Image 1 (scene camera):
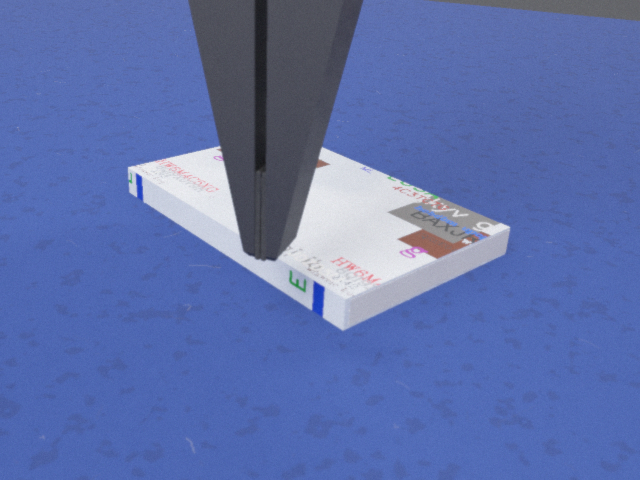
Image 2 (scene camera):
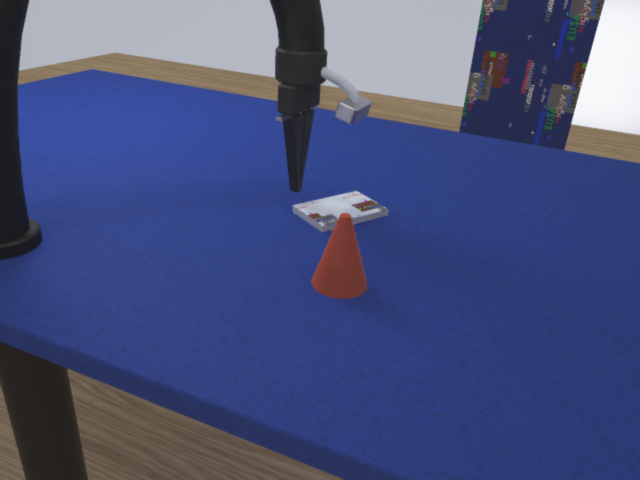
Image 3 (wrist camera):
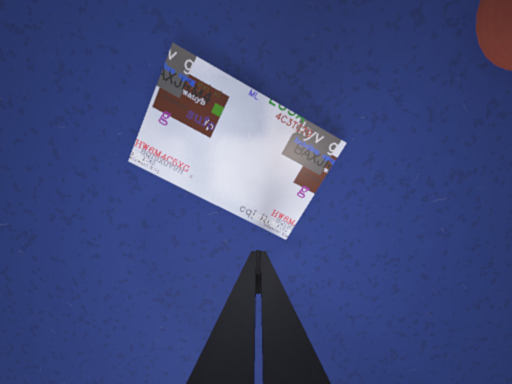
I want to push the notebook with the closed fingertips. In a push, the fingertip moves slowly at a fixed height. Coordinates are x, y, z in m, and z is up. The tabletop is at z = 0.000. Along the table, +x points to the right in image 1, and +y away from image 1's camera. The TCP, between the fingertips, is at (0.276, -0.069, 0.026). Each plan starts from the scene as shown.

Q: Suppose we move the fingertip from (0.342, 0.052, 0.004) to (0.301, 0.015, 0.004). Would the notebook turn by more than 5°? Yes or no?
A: No

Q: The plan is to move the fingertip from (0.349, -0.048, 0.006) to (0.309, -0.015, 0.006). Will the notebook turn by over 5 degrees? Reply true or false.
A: false

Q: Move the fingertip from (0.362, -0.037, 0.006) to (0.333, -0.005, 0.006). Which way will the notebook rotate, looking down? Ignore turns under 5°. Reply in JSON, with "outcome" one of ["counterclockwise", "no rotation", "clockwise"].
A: {"outcome": "counterclockwise"}

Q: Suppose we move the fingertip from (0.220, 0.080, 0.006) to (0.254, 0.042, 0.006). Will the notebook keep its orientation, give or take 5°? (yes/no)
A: yes

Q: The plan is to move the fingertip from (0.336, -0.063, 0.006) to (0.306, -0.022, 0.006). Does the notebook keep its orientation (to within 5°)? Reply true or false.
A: true

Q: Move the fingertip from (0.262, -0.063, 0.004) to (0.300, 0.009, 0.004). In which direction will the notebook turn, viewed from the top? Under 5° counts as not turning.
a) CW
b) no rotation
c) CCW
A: c

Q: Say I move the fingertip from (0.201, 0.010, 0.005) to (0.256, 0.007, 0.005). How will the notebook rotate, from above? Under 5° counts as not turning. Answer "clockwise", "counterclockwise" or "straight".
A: clockwise

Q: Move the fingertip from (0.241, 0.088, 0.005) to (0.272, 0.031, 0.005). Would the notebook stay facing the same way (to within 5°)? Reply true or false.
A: true

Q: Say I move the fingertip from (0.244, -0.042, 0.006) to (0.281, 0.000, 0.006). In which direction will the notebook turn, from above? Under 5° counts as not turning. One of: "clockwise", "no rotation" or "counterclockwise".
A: no rotation

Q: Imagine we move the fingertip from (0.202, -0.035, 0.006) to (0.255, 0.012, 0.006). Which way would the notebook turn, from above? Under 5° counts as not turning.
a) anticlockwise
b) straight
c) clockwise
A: c

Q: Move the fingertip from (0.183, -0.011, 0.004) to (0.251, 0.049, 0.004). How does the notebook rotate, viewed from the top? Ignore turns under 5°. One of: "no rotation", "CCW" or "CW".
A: CW

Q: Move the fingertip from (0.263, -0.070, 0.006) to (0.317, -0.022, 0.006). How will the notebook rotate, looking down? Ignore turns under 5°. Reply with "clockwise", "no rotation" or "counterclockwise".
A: counterclockwise

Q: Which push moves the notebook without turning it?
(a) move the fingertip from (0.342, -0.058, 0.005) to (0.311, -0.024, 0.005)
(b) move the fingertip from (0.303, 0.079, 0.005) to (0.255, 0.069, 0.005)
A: (a)
